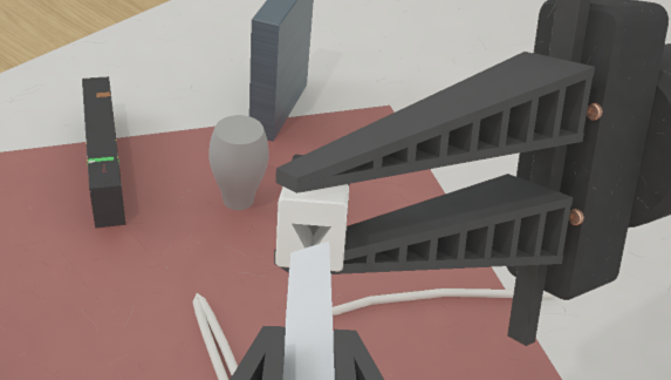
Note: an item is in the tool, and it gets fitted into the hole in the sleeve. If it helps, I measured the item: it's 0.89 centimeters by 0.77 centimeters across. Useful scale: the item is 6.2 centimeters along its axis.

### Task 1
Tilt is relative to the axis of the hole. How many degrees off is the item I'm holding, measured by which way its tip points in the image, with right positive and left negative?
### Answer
-3.7°
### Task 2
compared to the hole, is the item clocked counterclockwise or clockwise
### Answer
counterclockwise
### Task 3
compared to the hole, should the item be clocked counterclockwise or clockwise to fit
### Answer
clockwise
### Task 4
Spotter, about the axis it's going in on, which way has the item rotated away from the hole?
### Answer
Counterclockwise
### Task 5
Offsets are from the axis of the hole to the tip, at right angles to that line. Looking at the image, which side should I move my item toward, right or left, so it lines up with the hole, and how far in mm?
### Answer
Left, 1.5 mm
